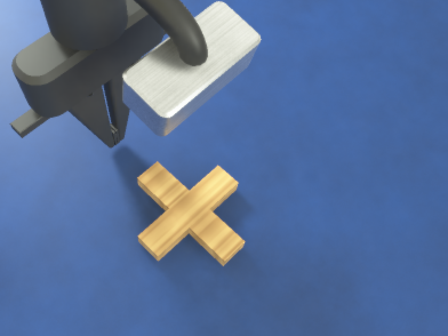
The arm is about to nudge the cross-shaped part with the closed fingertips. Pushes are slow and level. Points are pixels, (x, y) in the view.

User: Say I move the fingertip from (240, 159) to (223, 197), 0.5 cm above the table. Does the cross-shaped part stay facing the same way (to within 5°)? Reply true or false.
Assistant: false
